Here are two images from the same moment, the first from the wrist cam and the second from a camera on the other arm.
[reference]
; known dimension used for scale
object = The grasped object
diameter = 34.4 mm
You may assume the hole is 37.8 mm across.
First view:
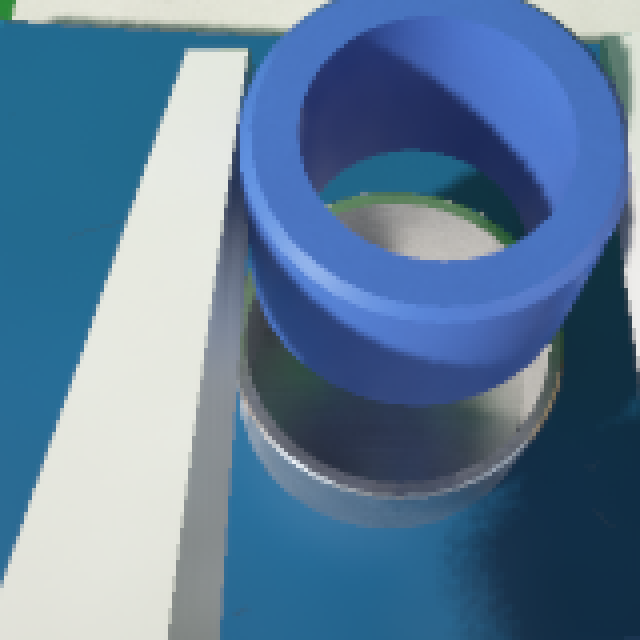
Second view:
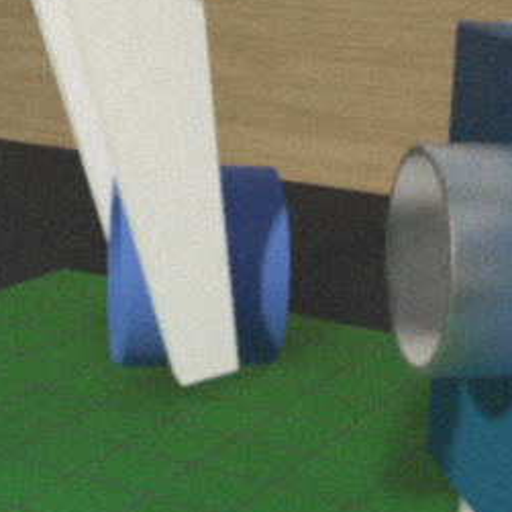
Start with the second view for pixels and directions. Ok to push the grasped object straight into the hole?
Yes. It's lined up and straight, so guide it straight in.
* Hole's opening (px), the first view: x=398, y=337
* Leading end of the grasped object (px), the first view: x=415, y=250
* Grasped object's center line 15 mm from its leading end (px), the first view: x=427, y=190
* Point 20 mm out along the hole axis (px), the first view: x=410, y=281
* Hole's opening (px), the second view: x=415, y=259
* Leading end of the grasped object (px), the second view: x=269, y=264
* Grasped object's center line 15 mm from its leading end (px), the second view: x=183, y=264
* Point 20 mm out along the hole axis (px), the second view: x=306, y=259
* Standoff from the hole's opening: 26.6 mm
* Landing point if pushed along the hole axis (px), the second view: x=415, y=264
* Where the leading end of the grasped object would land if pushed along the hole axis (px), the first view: x=398, y=330
